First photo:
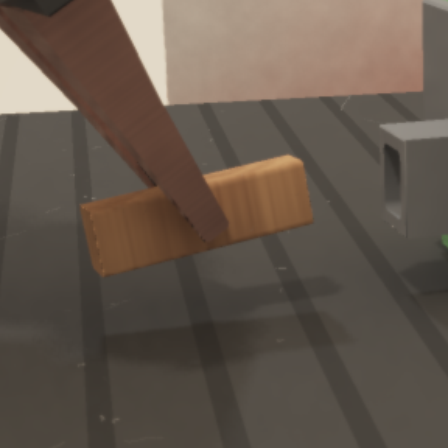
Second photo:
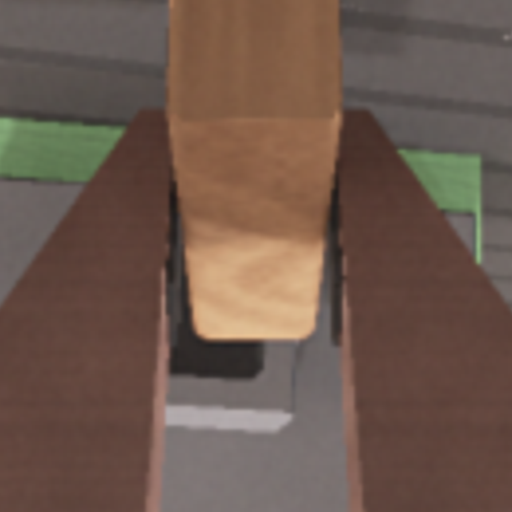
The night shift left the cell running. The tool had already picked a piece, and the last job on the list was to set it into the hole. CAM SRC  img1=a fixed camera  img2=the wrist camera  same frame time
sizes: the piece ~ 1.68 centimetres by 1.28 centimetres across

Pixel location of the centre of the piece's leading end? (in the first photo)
[300, 189]
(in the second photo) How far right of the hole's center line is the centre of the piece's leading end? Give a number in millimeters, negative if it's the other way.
3
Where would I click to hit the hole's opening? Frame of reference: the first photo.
[392, 180]
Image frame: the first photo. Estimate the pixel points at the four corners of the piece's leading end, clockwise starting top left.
[286, 153], [302, 160], [314, 224], [297, 216]
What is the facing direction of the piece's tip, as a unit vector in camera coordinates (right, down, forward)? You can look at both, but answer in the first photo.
[0.90, -0.25, 0.35]
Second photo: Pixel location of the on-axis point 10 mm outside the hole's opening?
[216, 289]
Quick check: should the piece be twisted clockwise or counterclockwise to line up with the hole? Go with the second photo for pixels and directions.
clockwise
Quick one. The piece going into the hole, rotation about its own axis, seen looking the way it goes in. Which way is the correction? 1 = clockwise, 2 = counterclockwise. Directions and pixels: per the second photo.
1
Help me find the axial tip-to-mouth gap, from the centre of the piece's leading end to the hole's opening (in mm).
24 mm
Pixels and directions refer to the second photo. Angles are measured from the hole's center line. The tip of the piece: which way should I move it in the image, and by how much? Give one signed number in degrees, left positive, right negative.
5°
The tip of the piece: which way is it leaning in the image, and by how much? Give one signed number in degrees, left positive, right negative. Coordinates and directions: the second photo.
-5°
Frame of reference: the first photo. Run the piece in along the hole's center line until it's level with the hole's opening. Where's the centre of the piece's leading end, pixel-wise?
[388, 180]
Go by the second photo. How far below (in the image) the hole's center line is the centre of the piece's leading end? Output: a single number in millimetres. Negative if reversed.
-1
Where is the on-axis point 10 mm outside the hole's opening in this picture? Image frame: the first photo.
[355, 184]
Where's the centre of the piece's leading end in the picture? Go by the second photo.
[254, 262]
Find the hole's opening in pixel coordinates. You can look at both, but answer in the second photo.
[211, 303]
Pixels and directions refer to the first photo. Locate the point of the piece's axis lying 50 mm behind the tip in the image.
[110, 236]
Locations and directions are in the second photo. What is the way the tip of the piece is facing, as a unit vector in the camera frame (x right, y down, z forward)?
[0.00, 0.48, 0.88]
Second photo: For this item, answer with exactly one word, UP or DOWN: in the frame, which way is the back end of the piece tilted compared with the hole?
UP
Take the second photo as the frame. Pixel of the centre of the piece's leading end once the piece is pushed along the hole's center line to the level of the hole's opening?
[238, 300]
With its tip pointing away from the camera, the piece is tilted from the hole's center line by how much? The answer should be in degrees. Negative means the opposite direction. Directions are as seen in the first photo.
3
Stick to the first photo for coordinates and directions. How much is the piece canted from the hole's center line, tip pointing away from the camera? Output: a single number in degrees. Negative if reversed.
3
